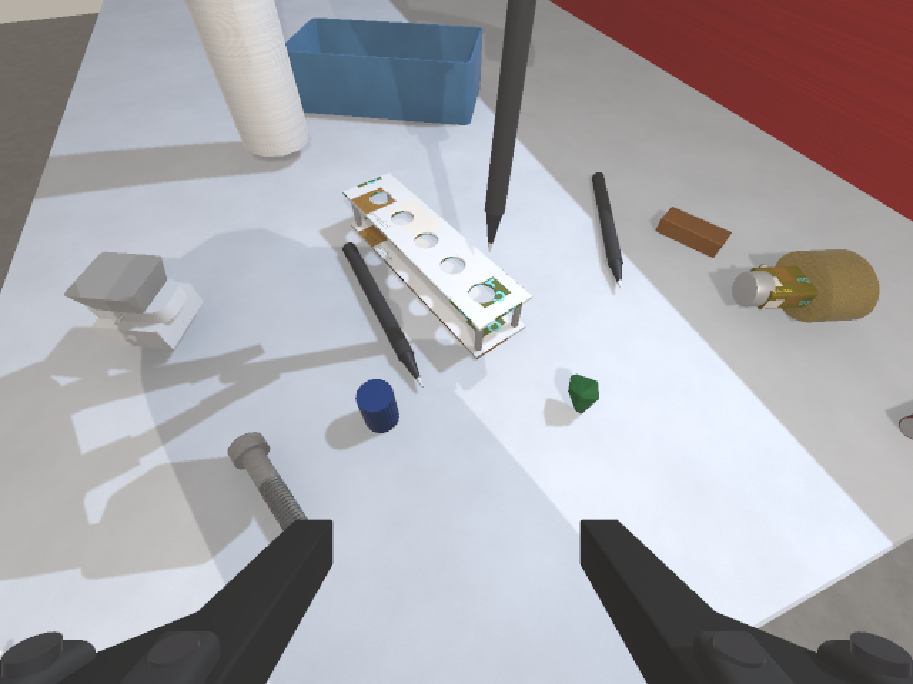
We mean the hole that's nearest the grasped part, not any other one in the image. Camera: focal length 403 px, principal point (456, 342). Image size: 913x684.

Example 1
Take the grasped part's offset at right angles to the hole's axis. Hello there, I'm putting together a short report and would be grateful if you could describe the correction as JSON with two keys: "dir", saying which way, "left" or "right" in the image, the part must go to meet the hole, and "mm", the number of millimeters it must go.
{"dir": "left", "mm": 2.3}
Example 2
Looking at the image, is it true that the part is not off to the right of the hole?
No
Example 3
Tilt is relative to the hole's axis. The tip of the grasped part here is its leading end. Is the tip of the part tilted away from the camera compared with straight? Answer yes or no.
no
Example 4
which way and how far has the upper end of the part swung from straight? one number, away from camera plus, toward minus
+8°
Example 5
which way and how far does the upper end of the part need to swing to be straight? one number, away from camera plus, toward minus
-8°
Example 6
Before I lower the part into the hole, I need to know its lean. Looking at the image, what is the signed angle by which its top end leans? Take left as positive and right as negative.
-2°
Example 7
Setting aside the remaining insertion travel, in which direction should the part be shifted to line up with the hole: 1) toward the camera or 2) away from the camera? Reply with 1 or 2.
1
